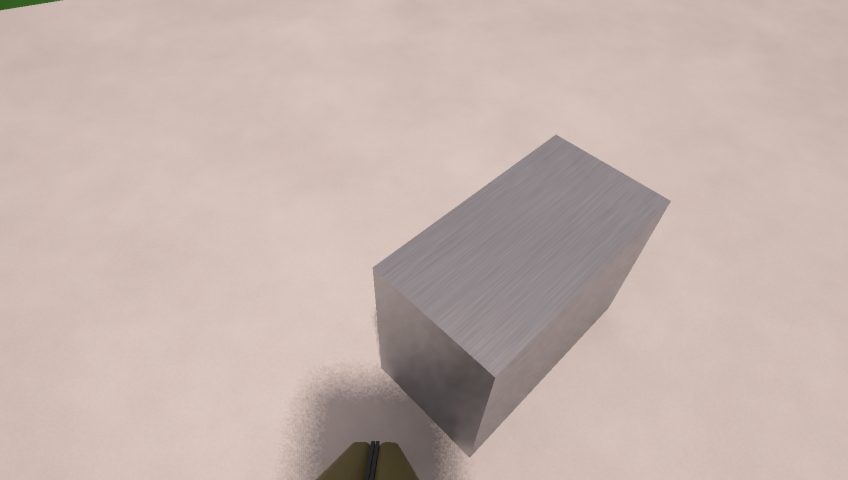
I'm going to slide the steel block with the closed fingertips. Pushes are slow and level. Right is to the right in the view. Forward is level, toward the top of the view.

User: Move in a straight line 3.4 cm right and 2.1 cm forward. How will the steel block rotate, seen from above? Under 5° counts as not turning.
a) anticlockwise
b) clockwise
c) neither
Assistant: a
